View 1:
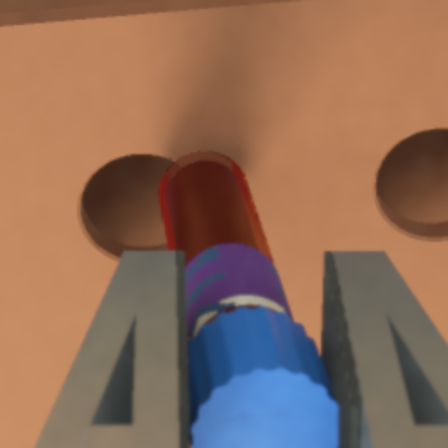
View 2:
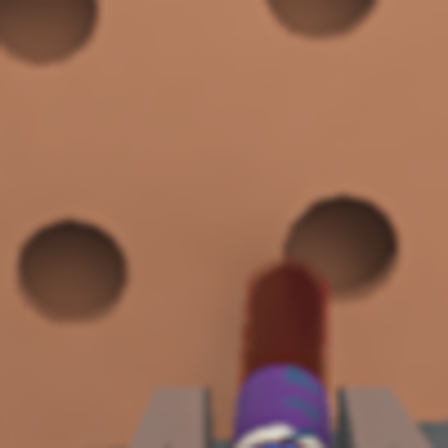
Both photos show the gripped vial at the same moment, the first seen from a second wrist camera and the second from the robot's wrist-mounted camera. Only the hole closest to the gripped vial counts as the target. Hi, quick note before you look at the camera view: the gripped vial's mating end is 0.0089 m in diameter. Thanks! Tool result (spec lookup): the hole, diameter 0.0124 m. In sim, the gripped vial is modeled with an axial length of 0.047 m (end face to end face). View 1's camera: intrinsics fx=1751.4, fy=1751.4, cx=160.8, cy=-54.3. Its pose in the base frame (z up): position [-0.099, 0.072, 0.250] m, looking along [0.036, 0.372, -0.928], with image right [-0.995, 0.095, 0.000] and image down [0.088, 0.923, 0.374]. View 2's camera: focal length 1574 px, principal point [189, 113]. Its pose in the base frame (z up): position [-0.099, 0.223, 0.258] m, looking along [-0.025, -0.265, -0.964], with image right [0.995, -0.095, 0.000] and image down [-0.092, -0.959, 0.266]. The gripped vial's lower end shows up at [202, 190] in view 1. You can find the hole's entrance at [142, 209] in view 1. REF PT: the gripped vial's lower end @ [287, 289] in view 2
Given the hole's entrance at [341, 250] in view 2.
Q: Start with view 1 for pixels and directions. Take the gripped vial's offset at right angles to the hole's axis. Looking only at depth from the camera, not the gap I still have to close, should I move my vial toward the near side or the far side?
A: Toward the far side.
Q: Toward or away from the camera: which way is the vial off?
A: Toward the camera
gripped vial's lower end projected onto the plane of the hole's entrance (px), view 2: [286, 281]
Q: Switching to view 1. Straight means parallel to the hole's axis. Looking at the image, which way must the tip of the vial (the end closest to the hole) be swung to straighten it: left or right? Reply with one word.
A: right
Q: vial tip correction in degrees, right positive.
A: 4.5
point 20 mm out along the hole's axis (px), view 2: [361, 322]
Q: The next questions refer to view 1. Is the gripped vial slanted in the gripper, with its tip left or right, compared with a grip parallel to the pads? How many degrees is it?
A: left, 4.4°
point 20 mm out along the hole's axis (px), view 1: [139, 324]
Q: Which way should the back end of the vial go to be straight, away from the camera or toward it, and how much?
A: Away from the camera, 7.5 degrees.
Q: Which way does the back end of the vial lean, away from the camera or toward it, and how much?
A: Toward the camera, 7.5 degrees.
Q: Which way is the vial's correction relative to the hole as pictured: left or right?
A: Left
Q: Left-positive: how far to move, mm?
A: 6 mm
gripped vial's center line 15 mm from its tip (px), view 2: [284, 363]
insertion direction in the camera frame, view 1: [0.00, -0.37, 0.93]
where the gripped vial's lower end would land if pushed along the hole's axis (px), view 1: [202, 178]
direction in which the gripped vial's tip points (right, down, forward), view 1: [-0.08, -0.25, 0.97]
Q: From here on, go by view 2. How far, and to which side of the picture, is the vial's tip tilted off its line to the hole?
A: 6.0° to the right
